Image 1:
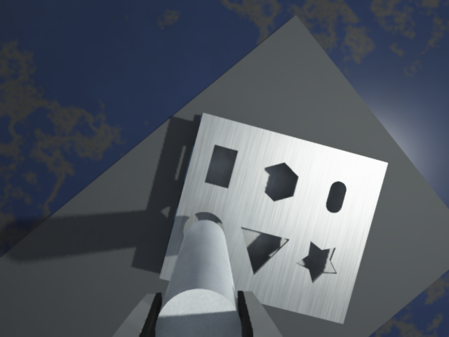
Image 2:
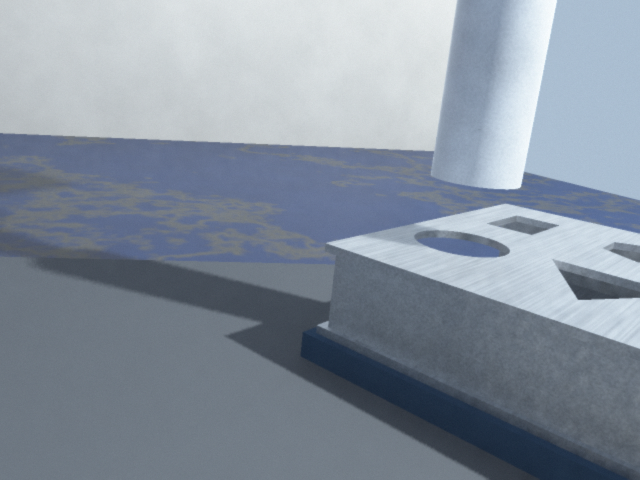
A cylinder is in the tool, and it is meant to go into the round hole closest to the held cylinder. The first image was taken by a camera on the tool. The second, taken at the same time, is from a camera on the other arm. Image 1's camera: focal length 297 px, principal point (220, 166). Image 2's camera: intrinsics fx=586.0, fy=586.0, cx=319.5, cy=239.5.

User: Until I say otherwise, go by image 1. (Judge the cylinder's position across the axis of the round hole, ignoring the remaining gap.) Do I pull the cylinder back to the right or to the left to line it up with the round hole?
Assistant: left
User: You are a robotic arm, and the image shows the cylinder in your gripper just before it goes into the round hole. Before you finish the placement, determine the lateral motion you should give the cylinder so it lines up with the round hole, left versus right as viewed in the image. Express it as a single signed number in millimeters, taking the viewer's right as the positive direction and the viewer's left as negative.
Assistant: -1.0 mm
